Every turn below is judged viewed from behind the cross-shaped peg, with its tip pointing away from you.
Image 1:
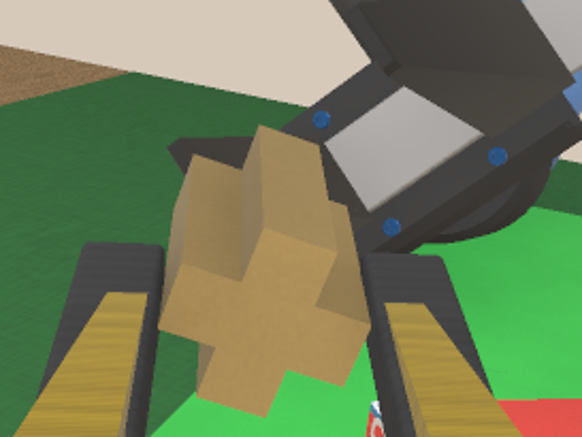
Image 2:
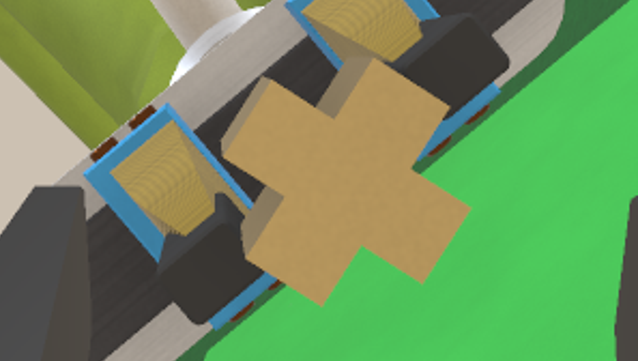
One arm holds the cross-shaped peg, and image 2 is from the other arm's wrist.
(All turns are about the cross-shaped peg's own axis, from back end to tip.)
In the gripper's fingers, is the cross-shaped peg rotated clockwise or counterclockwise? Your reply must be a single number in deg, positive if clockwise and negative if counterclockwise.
17

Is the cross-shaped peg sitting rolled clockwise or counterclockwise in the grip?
clockwise
